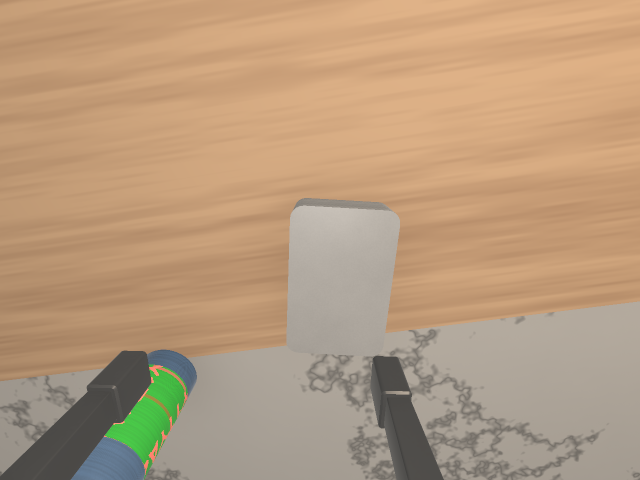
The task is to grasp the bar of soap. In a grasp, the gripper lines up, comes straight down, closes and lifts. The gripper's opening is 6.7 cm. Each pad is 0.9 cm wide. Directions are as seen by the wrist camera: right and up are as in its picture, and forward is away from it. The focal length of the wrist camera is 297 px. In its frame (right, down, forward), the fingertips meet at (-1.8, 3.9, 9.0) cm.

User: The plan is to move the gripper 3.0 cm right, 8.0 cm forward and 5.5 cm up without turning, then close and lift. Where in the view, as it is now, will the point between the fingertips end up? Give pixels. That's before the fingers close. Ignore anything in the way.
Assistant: (340, 212)

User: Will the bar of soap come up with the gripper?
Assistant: Yes.

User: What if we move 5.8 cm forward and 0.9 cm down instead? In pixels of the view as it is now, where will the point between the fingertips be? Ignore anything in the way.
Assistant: (284, 336)

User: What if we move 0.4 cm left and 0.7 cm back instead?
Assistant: (241, 380)
